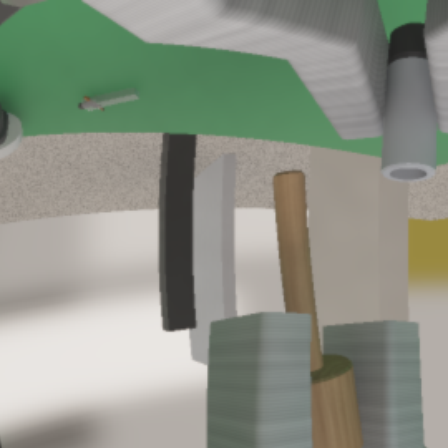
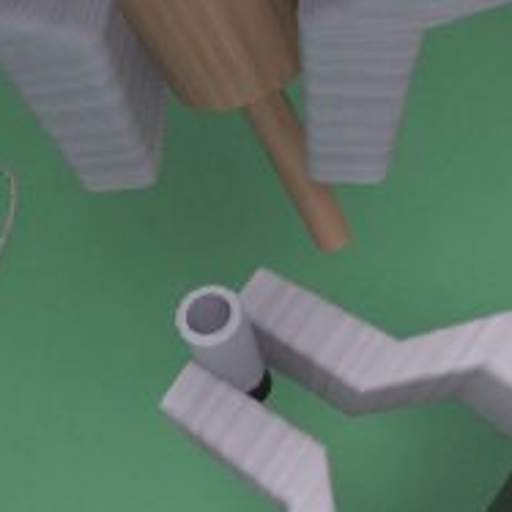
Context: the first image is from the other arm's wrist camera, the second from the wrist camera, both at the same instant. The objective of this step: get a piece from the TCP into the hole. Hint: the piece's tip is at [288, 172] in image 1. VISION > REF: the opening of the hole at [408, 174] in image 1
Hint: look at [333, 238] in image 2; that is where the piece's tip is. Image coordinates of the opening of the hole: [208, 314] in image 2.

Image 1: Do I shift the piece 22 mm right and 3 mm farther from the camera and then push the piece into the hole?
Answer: Not yet. Tilt the piece's tail end 5 degrees left and 14 degrees closer to the camera, pivoting on its tip. Then make that move, and push it straight in.
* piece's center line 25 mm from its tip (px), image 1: [300, 305]
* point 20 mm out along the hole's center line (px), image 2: [175, 251]
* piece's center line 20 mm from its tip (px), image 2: [291, 155]
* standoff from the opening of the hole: 1 mm
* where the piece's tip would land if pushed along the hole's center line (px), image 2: [334, 241]
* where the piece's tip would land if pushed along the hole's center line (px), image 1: [288, 168]

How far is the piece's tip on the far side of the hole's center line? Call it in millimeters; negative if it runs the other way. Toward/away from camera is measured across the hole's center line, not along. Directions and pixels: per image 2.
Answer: 6

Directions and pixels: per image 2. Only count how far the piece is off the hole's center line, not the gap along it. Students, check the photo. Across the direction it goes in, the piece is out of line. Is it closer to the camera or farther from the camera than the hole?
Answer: Farther
